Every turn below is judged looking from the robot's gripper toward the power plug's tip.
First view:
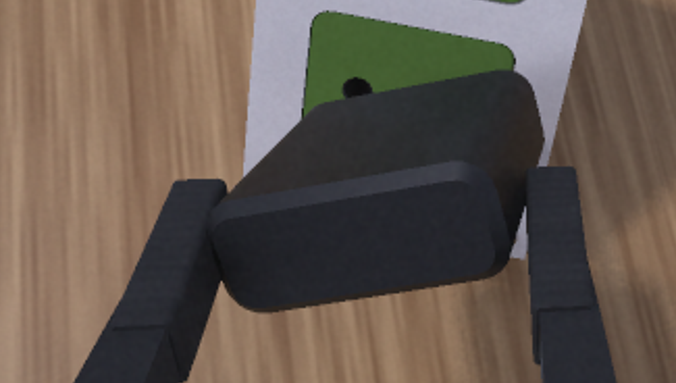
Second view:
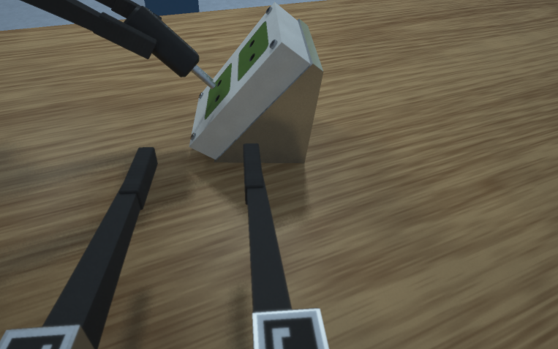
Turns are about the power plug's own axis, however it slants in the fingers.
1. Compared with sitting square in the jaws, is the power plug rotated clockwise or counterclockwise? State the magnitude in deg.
Counterclockwise, 12°
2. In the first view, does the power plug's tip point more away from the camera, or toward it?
Away
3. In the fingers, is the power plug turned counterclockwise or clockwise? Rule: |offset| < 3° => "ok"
Counterclockwise
